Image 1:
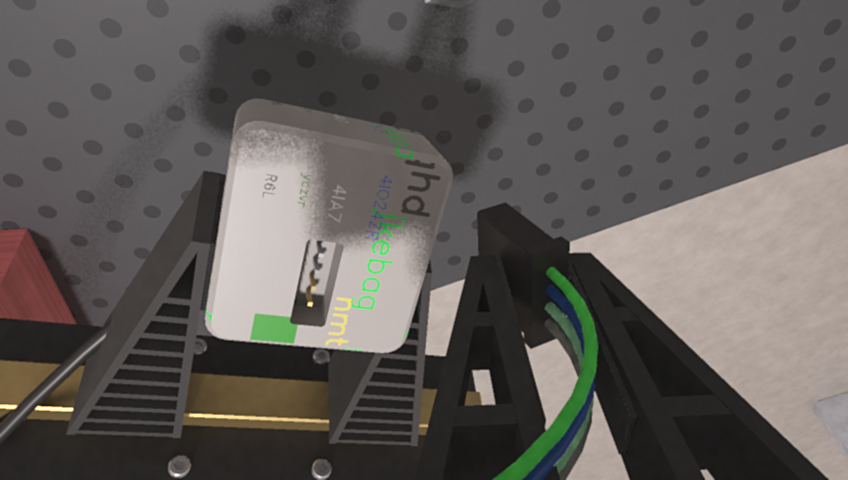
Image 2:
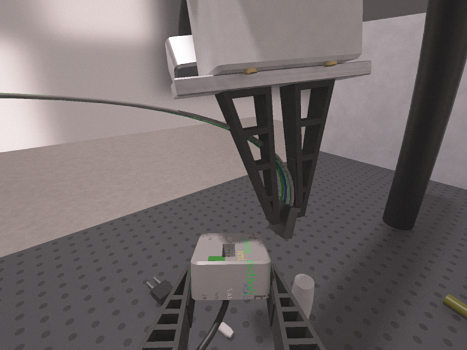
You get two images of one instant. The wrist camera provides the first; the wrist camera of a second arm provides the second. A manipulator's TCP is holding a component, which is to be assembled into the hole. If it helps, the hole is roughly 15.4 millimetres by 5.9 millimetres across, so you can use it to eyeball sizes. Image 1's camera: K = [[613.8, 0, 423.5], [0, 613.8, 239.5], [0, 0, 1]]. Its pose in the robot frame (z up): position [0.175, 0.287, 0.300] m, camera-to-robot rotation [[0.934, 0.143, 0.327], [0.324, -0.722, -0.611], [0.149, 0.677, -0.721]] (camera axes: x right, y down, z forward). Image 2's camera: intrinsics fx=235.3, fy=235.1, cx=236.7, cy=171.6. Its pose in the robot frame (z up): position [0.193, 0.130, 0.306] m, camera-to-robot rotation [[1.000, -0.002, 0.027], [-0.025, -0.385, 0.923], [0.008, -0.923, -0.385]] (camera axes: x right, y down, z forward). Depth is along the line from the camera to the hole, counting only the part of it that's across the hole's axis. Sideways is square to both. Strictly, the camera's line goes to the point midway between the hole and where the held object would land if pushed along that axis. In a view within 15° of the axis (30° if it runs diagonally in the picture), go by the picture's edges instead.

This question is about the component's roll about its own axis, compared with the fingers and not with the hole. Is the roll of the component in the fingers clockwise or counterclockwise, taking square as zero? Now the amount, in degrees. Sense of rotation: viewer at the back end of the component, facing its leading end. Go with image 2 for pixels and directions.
5 deg counterclockwise
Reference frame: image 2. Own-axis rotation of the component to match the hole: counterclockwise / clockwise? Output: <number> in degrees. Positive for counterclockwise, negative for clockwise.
-22
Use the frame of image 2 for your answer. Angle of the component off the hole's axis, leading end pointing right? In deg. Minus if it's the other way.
-12
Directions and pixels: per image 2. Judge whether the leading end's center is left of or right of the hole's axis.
Right
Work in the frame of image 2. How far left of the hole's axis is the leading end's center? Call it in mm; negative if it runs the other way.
-24.4
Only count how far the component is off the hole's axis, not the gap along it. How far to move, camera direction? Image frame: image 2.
15.2 mm toward the camera.
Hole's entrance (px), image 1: (316, 284)
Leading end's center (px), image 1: (492, 246)
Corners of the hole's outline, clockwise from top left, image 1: (307, 238), (344, 244), (324, 327), (289, 323)
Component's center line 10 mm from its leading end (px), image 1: (526, 276)
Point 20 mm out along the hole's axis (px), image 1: (330, 356)
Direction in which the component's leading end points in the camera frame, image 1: [-0.42, -0.45, 0.79]
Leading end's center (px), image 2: (279, 233)
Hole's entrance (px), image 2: (228, 249)
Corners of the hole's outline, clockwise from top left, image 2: (222, 243), (234, 243), (235, 257), (221, 257)
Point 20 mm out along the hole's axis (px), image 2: (228, 207)
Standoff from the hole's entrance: 3.5 mm
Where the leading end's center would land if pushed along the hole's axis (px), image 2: (279, 239)
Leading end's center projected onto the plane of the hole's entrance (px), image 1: (485, 237)
